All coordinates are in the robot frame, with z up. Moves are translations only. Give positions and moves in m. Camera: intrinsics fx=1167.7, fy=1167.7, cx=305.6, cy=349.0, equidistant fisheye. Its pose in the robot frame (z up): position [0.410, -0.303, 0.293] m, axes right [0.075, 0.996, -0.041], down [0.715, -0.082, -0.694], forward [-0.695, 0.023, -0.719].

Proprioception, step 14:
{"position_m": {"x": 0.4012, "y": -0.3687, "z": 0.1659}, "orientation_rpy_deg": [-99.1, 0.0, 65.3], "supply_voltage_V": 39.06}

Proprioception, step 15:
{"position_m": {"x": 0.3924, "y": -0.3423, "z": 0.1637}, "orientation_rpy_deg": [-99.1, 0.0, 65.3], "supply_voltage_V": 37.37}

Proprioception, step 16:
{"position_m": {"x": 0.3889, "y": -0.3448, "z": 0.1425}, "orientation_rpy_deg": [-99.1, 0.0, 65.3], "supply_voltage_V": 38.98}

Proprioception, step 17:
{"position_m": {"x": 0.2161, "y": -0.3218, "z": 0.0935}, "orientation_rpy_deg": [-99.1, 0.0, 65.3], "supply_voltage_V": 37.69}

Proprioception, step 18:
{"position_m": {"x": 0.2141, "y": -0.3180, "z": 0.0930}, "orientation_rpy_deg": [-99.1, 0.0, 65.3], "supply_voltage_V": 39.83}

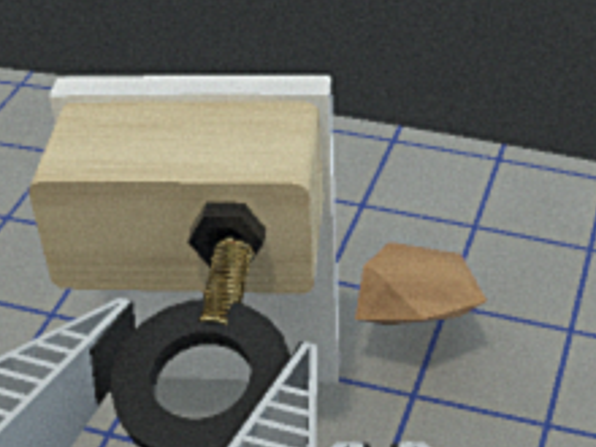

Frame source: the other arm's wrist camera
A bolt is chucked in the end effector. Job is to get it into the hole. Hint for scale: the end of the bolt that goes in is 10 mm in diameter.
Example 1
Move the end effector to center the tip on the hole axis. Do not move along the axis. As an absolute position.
{"x": 0.2137, "y": -0.3208, "z": 0.0930}

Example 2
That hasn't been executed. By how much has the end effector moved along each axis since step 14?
{"x": -0.1871, "y": 0.0507, "z": -0.0729}

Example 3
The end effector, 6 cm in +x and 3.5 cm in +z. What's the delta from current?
{"x": 0.0600, "y": 0.0000, "z": 0.0350}
